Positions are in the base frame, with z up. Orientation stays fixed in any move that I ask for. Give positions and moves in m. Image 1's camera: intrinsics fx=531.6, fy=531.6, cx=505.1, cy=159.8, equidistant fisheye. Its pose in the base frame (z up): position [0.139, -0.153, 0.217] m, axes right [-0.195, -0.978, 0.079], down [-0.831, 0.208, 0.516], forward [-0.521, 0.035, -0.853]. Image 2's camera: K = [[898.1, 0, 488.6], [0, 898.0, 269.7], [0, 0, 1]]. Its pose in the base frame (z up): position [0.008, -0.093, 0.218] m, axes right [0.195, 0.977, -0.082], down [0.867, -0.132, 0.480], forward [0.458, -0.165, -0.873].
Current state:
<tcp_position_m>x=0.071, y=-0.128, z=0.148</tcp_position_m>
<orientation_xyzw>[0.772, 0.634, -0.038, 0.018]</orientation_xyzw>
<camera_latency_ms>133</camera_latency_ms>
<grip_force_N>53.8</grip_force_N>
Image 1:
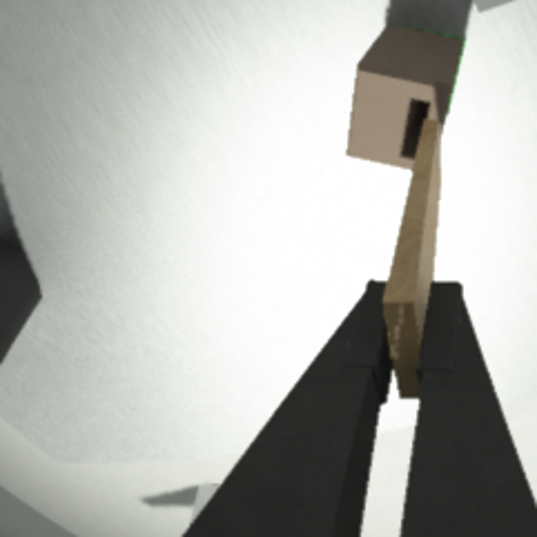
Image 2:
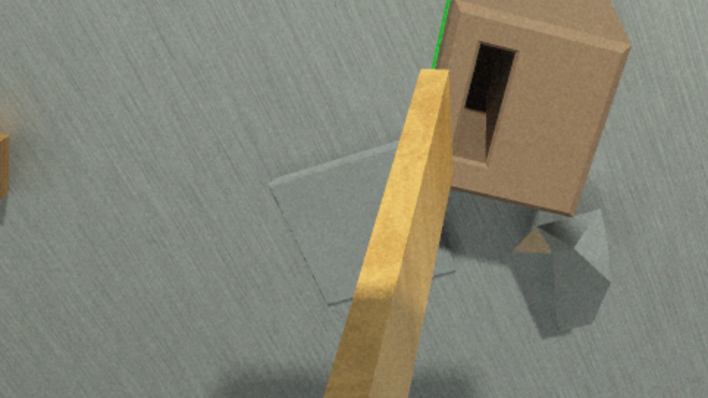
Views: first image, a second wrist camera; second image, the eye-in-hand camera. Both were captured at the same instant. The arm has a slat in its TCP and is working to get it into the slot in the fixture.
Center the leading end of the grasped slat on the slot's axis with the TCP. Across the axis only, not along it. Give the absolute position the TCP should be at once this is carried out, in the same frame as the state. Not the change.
x=0.074, y=-0.121, z=0.147
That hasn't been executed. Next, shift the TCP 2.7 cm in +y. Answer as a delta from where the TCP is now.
x=0.000, y=0.027, z=0.000
